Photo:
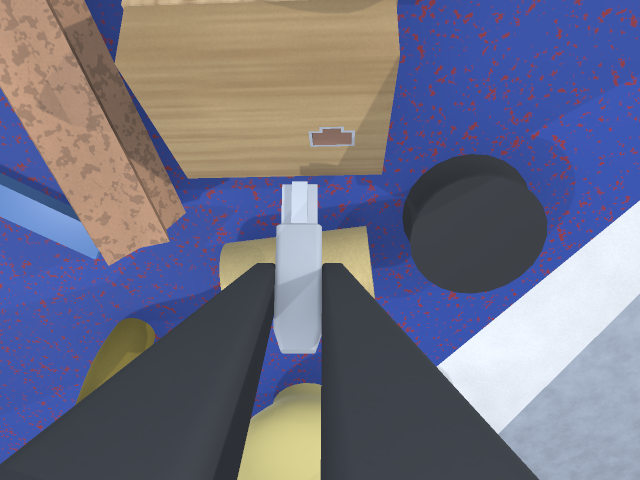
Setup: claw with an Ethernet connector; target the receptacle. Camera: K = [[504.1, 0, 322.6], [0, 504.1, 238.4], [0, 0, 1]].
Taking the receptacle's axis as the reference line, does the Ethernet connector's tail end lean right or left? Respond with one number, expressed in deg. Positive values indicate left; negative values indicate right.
0
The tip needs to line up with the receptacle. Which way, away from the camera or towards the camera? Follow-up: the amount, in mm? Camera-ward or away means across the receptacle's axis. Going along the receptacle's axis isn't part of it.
Towards, 18.5 mm
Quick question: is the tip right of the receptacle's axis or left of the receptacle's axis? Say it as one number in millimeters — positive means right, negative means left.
-10.1
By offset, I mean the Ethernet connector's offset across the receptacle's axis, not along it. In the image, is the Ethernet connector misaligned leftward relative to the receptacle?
Yes
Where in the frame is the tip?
(300, 188)
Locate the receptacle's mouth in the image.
(332, 138)
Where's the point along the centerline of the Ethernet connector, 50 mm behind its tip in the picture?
(298, 338)
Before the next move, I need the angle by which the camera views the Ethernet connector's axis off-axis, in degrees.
64°
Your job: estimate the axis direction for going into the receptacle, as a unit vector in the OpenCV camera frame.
[0.00, -0.94, 0.34]
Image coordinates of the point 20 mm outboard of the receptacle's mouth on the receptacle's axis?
(332, 198)
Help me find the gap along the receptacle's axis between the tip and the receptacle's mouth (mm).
7.9 mm
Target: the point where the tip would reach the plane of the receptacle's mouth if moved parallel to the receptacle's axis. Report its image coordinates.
(300, 167)
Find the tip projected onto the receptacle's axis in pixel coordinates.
(332, 161)
